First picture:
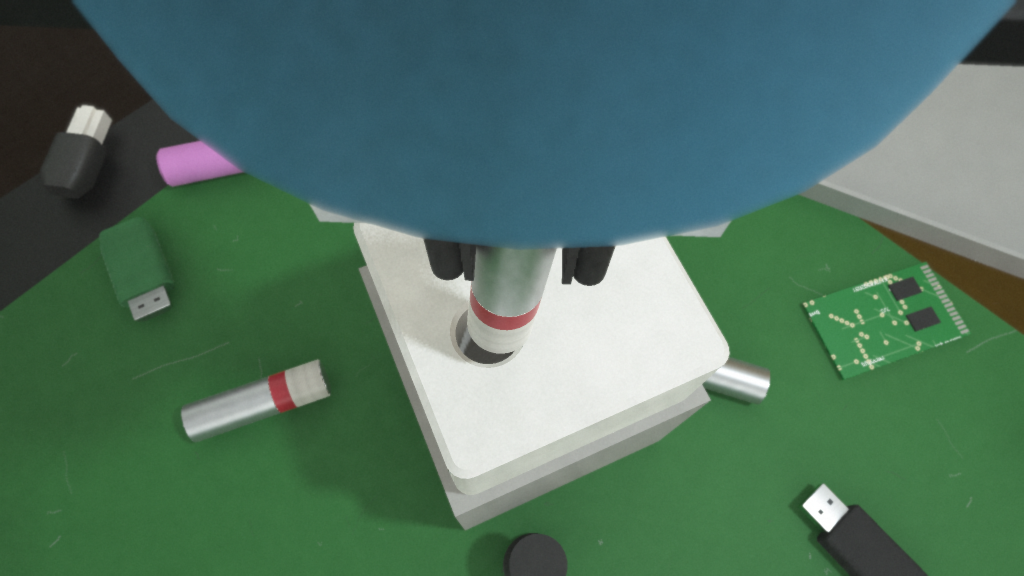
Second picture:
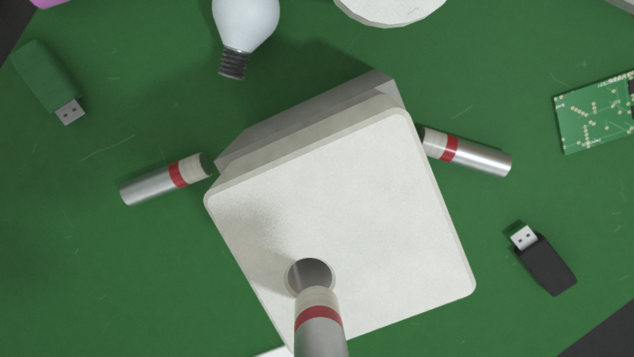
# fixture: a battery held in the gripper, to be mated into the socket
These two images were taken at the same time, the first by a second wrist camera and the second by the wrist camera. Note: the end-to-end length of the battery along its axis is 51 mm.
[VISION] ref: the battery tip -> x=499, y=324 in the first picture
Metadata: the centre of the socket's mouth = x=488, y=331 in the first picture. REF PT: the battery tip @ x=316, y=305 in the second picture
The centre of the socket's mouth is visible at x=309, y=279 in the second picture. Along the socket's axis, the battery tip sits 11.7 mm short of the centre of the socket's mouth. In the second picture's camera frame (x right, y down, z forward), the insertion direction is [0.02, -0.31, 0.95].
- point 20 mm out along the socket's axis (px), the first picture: x=487, y=299
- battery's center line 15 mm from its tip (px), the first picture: x=506, y=292
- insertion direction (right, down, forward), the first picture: [-0.03, 0.38, 0.92]
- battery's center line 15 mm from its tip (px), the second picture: x=319, y=332
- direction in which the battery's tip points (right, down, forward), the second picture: [-0.06, -0.22, 0.97]
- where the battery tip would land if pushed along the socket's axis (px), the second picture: x=317, y=285
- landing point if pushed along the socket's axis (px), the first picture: x=499, y=340
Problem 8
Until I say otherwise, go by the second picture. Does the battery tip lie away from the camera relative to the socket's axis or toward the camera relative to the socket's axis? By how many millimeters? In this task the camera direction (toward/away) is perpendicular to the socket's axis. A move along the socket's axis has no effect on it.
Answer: 2.2 mm away
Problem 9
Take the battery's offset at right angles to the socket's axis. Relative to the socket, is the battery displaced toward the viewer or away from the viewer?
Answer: Away from the viewer
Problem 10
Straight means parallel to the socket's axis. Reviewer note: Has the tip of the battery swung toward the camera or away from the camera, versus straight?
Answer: The tip has swung 6° away from the camera.
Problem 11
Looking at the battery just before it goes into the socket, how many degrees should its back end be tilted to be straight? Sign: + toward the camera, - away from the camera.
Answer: -6°
